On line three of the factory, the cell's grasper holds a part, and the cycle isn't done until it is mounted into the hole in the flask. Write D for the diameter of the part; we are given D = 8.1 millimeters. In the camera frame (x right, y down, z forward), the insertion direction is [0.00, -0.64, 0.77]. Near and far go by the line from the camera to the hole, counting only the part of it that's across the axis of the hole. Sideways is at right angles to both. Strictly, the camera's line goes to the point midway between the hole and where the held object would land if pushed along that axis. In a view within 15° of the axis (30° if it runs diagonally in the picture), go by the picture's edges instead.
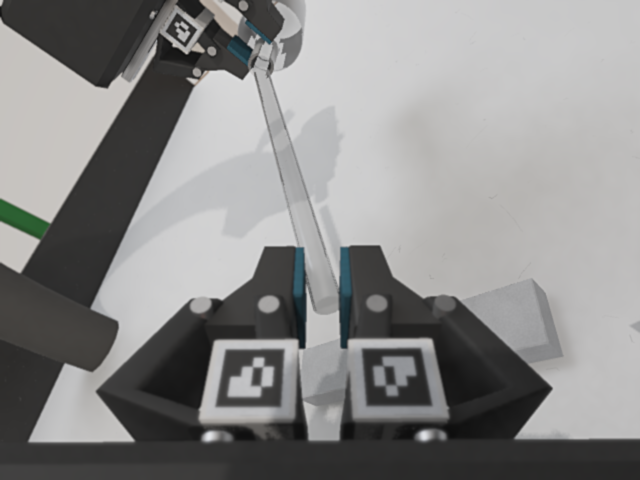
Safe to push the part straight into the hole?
Not yet. Swing the part's rear end 13 degrees left, pivoting on its tip. Shift the part 1.7 mm left. Then push it straight in.
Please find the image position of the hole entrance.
(261, 66)
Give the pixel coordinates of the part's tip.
(261, 74)
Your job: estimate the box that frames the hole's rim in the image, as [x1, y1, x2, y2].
[250, 55, 271, 76]
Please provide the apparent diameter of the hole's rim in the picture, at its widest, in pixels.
22 px
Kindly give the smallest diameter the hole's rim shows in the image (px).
20 px
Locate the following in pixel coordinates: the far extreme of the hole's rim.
(258, 75)
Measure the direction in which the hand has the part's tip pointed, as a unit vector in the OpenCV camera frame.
[-0.21, -0.68, 0.70]
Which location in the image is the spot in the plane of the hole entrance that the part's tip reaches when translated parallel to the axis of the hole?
(264, 67)
